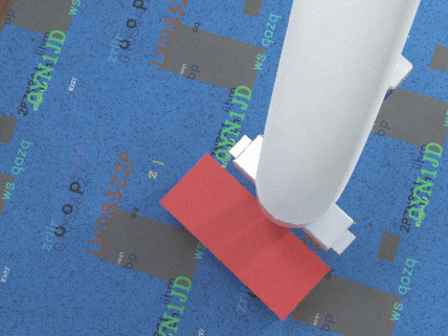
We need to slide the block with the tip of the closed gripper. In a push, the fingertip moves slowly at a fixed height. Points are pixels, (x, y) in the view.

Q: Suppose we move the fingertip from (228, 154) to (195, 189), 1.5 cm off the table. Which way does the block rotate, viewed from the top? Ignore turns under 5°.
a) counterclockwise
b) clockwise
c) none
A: a
